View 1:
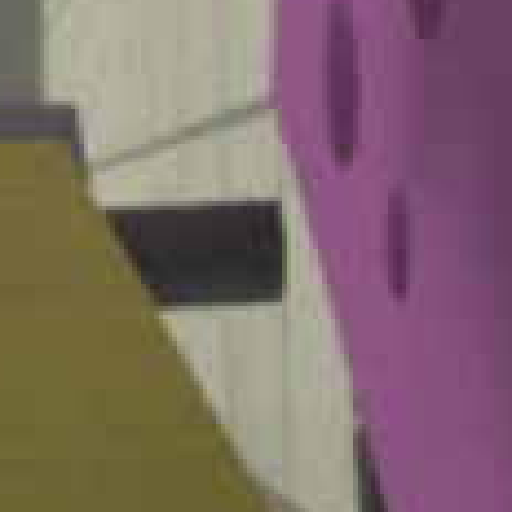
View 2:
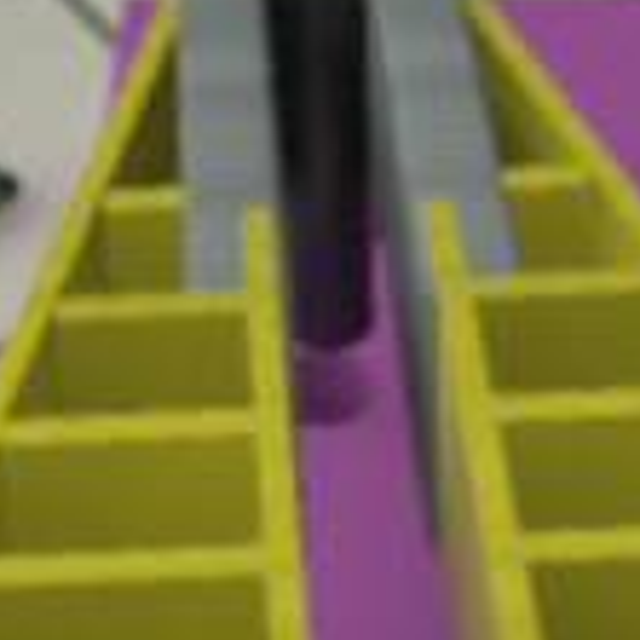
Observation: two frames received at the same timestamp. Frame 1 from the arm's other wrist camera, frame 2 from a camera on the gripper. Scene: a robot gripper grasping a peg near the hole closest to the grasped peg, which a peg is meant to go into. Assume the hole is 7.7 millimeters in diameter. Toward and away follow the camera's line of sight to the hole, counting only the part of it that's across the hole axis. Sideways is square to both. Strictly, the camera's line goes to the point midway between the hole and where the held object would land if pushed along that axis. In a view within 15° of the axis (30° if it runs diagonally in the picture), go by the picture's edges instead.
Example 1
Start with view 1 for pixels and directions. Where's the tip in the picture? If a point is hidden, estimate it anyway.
[278, 250]
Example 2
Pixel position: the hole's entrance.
[397, 242]
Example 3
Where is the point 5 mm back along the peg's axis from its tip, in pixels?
[195, 255]
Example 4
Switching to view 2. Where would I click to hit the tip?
[328, 318]
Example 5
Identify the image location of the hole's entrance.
[322, 388]
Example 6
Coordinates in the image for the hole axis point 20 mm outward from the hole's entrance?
[312, 167]
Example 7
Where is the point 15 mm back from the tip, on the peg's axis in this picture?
[320, 146]
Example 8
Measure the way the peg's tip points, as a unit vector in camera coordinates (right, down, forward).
[0.09, 0.86, 0.50]
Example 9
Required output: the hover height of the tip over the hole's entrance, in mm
7
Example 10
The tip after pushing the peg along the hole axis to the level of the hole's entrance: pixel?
[331, 397]
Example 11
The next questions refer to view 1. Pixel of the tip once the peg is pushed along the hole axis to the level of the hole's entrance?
[401, 241]
